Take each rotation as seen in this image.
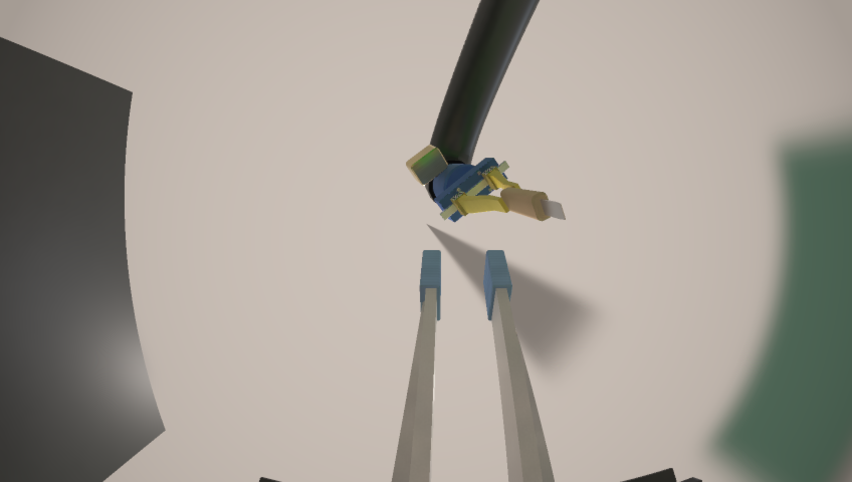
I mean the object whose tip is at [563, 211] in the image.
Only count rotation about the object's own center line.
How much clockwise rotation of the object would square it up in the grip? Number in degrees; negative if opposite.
-15
